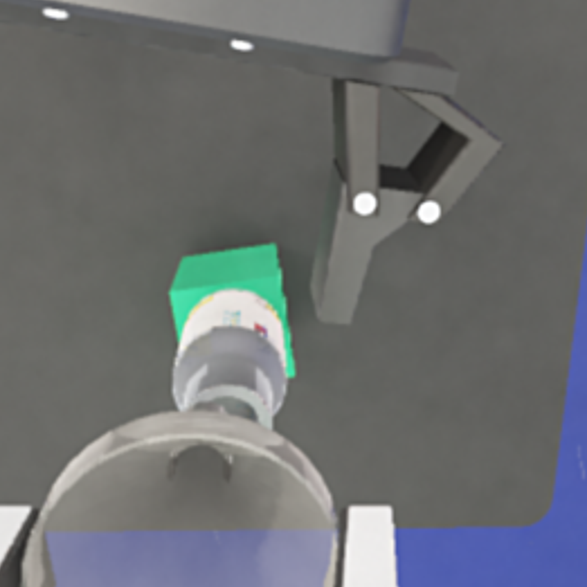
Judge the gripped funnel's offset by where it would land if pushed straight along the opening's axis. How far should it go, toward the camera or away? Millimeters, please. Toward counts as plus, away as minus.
-4.4 mm

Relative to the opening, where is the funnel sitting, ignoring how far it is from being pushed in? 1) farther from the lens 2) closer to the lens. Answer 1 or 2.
2

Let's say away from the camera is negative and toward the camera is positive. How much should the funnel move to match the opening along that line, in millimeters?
-4.4 mm

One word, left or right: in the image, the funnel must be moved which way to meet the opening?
right
